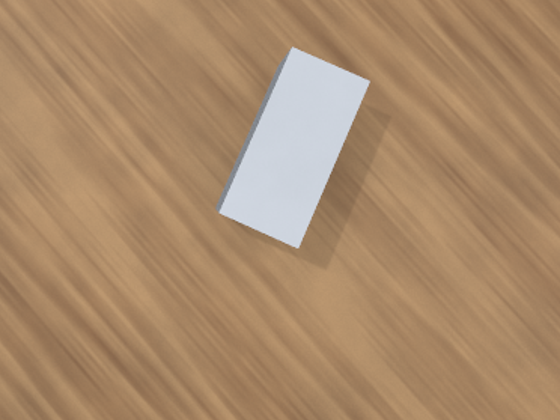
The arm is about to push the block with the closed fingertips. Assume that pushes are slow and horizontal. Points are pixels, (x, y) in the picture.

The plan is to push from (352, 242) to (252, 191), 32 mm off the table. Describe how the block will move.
It slides, and turns clockwise by about 40° (seen from above).

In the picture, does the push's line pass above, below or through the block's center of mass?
Below it

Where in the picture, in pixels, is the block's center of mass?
(287, 148)

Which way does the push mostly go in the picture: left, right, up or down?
left
